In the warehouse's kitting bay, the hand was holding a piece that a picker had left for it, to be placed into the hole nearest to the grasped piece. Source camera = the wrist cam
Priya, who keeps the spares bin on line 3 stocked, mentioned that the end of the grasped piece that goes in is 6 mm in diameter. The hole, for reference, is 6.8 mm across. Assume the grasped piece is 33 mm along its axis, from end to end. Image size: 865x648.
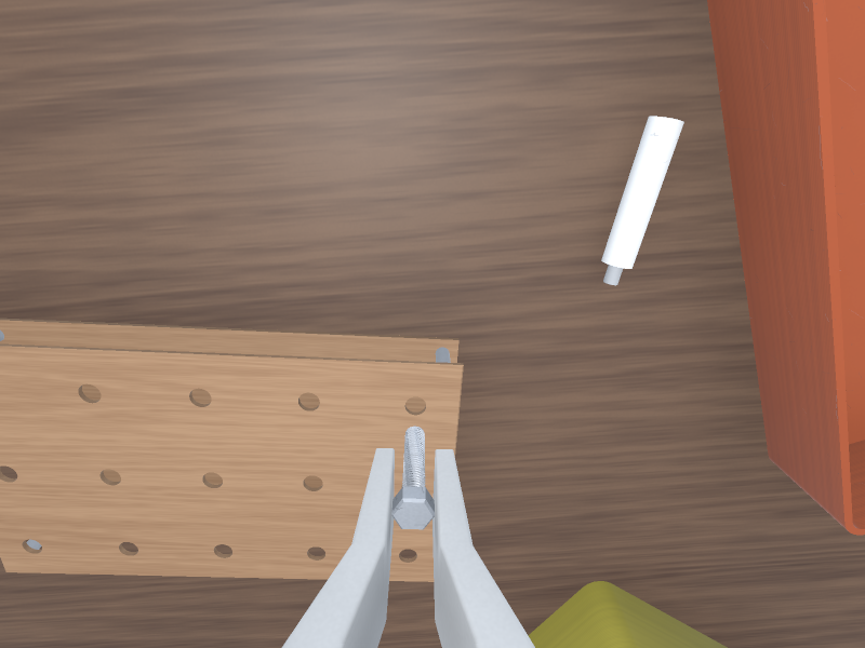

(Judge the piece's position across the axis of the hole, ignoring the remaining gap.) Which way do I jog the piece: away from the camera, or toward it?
toward
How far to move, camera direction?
2.8 mm toward the camera.
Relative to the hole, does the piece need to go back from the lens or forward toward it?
Forward toward the lens, 2.8 mm.
